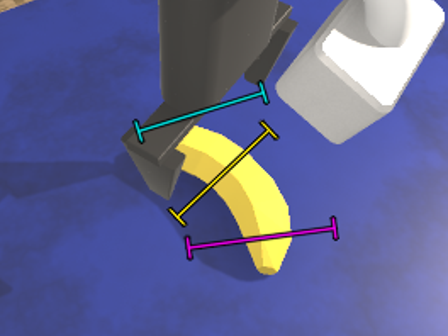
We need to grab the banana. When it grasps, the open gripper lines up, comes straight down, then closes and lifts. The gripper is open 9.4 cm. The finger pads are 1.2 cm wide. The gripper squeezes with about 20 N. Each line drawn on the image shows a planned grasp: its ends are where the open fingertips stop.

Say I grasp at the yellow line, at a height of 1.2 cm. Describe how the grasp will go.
It's held firmly, and lifts cleanly.
